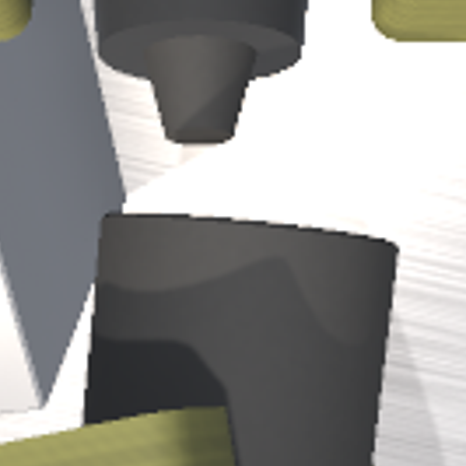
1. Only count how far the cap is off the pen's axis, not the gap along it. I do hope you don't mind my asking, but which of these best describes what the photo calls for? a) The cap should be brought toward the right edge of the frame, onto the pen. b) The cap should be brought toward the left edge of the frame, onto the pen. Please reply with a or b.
b

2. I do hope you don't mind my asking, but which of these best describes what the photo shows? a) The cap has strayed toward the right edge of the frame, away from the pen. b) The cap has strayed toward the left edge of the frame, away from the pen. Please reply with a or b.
a

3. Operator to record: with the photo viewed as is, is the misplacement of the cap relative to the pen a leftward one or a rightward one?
Rightward

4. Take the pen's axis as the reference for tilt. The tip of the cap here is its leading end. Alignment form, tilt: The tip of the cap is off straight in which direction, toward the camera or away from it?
The tip is off straight by 8° toward the camera.

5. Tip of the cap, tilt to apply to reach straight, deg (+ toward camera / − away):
-8°

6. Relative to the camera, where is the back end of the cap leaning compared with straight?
Away from the camera

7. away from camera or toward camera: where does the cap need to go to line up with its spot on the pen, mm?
away from camera, 6.5 mm

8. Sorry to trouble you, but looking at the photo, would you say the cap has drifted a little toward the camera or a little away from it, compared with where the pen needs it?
toward

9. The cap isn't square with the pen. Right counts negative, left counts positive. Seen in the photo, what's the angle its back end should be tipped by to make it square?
-6°

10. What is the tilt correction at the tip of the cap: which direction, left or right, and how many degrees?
Left, 6°

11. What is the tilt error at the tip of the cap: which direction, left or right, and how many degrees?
Right, 6°
